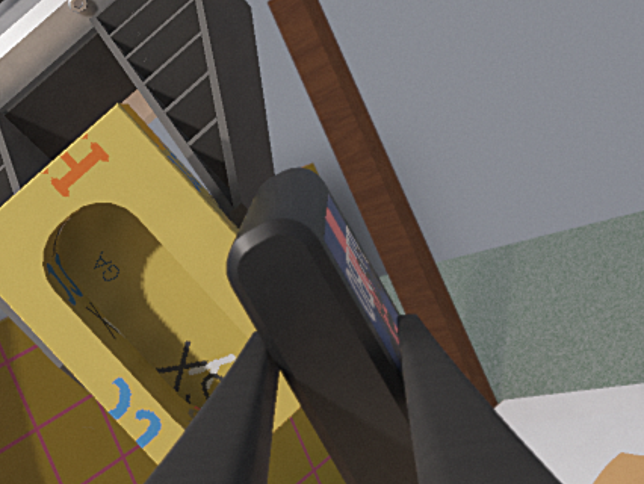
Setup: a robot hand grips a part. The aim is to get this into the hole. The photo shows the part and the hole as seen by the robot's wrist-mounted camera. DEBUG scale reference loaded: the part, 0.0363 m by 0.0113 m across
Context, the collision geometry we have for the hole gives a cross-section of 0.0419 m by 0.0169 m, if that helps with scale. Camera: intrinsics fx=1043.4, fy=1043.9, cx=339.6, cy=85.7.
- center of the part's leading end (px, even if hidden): (337, 278)
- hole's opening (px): (155, 318)
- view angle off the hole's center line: 12.2 deg
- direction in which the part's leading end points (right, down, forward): [0.01, -0.08, 1.00]
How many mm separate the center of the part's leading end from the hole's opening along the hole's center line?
Can't tell exactly from nearly end-on: about 8 to 26 mm. A side view would settle it.
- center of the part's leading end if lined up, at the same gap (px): (149, 334)
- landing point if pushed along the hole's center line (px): (330, 267)
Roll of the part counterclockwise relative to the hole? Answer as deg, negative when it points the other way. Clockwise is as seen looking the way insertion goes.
-12.3
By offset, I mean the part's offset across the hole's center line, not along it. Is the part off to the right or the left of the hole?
It's off to the right.
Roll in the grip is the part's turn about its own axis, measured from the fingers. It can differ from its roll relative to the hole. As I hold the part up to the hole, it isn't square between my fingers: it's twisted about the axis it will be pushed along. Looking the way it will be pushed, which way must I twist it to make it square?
Clockwise
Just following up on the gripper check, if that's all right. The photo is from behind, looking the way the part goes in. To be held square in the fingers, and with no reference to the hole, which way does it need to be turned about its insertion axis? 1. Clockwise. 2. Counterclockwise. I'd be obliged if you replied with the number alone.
1
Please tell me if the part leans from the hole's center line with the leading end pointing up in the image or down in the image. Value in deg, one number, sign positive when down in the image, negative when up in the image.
-5.7
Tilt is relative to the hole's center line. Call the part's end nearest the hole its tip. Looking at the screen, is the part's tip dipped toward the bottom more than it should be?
No
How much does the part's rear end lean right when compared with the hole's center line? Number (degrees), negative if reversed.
-5.9
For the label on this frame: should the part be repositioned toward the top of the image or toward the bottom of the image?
Bottom
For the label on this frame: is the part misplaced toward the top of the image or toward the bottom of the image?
Top
